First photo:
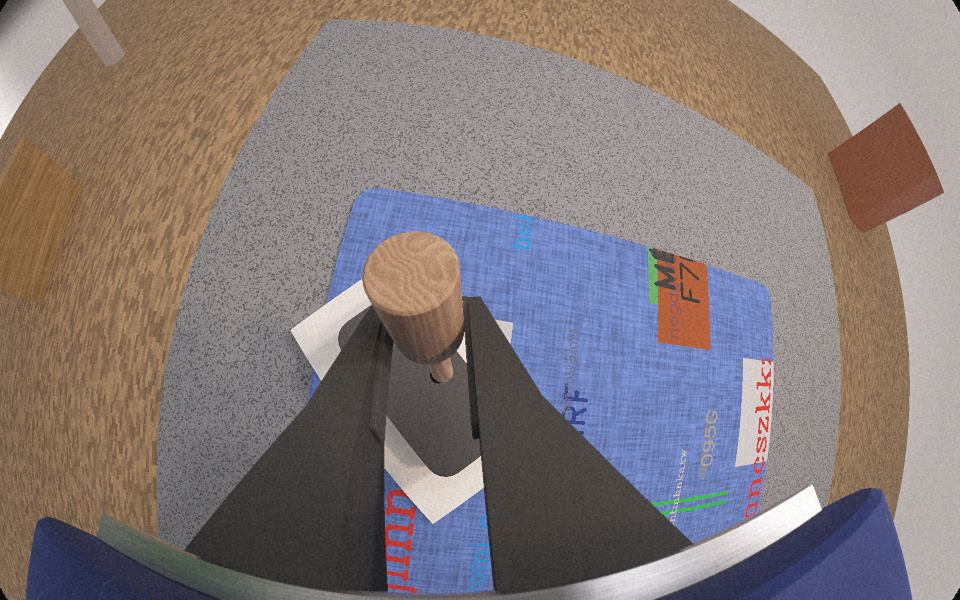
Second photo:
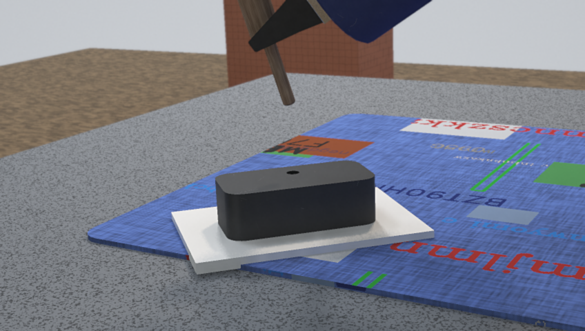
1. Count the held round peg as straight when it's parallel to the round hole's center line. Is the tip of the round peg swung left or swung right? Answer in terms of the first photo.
It's swung right.

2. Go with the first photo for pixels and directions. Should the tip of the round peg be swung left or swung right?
It should be swung left.

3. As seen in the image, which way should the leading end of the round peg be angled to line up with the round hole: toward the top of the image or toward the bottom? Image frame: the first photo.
top
